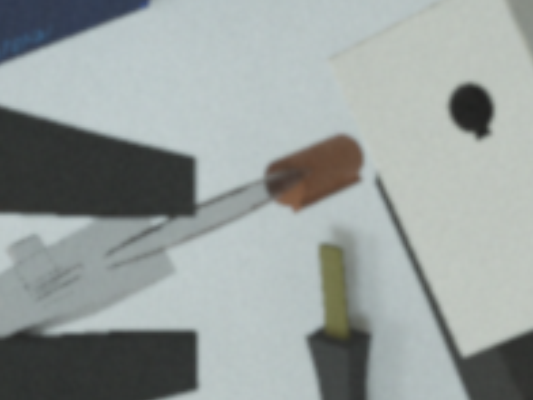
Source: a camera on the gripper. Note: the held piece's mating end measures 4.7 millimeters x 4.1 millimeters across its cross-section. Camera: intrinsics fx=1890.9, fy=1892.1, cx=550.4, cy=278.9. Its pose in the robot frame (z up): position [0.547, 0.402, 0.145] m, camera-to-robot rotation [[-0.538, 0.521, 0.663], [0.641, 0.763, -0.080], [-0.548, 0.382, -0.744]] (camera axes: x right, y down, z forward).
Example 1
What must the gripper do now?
Swing the held piece's tail end 3° up in the image and 6° towards the camera, pivoting on its tip. Move the held piece 3 mm towards the camera. Then push it straight in.
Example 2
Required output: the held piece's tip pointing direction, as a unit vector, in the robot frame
[0.16, 0.00, -0.99]
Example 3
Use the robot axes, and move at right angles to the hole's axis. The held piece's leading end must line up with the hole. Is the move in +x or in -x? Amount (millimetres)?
3 mm -x
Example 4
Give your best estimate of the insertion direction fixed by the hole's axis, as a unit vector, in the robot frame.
[0.27, 0.00, -0.96]
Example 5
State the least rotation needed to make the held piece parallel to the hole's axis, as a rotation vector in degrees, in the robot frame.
[0, -7, 0]
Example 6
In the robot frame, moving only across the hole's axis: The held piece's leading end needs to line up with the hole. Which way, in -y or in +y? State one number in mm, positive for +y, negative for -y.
1
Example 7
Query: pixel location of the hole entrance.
(471, 108)
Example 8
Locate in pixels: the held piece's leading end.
(345, 155)
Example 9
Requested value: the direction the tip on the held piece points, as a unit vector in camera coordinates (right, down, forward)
[0.46, -0.30, 0.84]
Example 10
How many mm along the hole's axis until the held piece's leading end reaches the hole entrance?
19 mm
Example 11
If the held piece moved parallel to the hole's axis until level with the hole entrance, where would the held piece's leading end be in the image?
(441, 121)
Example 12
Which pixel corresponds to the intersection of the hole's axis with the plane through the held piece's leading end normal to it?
(377, 140)
